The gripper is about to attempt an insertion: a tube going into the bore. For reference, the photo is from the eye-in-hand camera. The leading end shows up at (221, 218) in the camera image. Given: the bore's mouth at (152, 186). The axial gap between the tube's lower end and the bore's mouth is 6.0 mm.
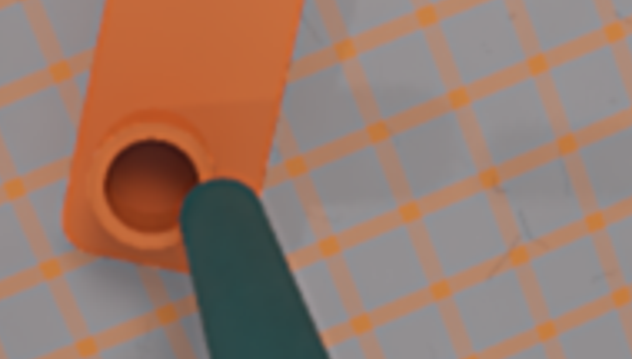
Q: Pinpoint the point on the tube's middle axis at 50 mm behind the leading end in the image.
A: (250, 304)
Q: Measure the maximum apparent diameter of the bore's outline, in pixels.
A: 97 px
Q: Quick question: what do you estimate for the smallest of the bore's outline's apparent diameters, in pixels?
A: 95 px
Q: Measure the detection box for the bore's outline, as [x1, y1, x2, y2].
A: [103, 138, 200, 234]
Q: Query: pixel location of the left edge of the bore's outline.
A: (103, 187)
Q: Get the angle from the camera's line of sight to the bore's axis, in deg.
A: 9°
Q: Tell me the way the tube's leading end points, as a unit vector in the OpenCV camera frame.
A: [-0.15, -0.25, 0.96]
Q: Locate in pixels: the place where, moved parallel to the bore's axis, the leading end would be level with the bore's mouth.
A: (220, 213)
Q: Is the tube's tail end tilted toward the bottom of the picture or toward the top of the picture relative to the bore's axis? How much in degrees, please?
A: down, 7°
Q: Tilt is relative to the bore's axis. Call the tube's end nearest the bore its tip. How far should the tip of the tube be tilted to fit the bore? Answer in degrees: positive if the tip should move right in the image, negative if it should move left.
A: +3°
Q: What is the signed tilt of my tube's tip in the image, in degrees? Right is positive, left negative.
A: -3°
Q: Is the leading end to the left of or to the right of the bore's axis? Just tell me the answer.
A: right
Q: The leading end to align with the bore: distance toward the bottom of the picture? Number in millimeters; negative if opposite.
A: -6.0
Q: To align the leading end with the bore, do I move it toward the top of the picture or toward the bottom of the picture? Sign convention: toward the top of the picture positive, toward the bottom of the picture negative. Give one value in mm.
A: 6.0
